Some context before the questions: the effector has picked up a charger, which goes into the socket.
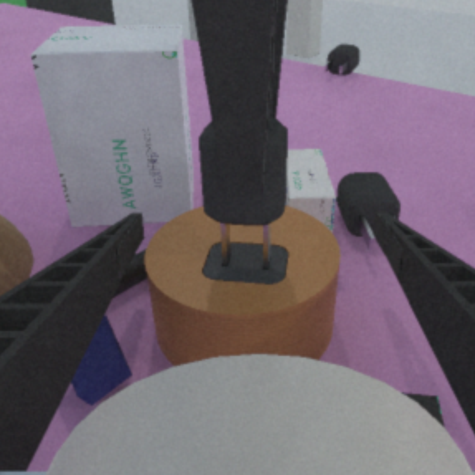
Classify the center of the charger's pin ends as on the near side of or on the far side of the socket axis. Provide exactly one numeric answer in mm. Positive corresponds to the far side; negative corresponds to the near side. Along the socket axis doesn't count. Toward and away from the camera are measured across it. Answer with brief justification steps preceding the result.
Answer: Tip at (246, 261), socket at (246, 261)
Gap along the axis ≈ 0.2 mm
Pushed straight in, it lands at (246, 261)
Its miss has a component of 0.1 px to the far side
Scale that way ≈ 1.91 px/mm
Offset = 0.1 / 1.91 = 0.1 mm
So: 0.1
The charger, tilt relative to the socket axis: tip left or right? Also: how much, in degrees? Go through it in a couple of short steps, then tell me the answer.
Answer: Tip at (246, 261)
20 mm back along its center line: (245, 206)
If it were straight, that would be at (245, 206)
The difference has a component of 0.0 px left
At about 3.42 px/mm, that's 0.0 / 3.42 = 0.0 mm
Its top leans asin(0.0 / 20) = 0° that way
So: 0 degrees
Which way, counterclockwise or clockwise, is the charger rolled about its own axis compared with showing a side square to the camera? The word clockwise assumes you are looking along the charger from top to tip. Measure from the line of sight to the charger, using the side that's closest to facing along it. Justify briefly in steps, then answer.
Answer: Across its tip, its midline runs from (224, 259) to (269, 262)
Square to the camera, that would run from (224, 261) to (269, 260)
So it's rolled about 9° clockwise
So: clockwise
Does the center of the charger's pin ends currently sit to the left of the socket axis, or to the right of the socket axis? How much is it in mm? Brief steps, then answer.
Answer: Tip at (246, 261), socket at (246, 261)
Gap along the axis ≈ 0.2 mm
Pushed straight in, it lands at (246, 261)
Its miss has a component of 0.4 px right
Scale that way ≈ 3.19 px/mm
Offset = 0.4 / 3.19 = 0.1 mm
So: right, 0.1 mm
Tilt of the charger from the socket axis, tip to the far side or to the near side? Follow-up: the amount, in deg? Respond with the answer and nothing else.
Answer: 0 degrees
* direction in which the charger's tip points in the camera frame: [0.00, 0.84, 0.54]
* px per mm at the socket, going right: 3.2
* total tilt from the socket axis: 0 degrees
